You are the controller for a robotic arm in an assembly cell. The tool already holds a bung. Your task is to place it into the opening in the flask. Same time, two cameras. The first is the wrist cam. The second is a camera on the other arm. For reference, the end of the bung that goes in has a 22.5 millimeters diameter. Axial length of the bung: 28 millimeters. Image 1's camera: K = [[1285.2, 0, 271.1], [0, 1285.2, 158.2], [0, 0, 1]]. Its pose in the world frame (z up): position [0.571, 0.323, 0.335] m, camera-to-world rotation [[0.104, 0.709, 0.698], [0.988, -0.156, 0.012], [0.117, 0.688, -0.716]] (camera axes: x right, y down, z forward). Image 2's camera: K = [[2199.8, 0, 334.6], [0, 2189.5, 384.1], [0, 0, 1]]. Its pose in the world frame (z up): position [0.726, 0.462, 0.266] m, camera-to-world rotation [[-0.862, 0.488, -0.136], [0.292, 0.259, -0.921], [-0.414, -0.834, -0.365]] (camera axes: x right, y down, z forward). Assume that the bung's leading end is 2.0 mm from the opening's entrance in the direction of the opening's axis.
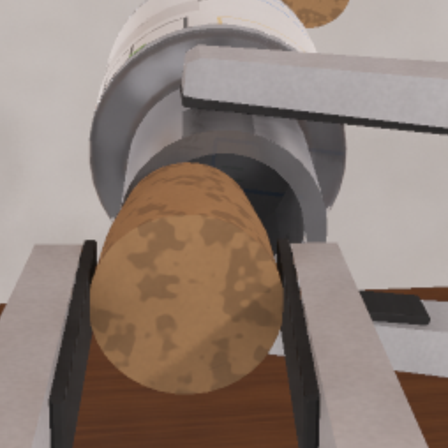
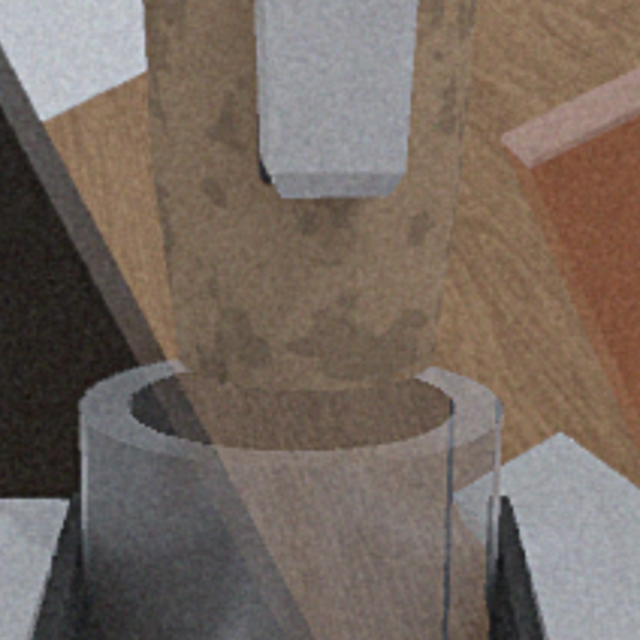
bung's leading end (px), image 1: (187, 224)
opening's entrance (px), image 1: (223, 230)
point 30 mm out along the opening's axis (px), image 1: (229, 317)
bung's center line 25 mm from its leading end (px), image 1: (186, 295)
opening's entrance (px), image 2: (291, 403)
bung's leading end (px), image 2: (306, 357)
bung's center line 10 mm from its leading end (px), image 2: (307, 224)
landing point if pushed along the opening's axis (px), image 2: (305, 383)
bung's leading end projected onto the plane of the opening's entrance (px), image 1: (187, 220)

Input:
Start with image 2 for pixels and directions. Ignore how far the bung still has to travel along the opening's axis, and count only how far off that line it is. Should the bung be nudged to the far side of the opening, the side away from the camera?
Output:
No

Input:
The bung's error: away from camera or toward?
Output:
Away from the camera.
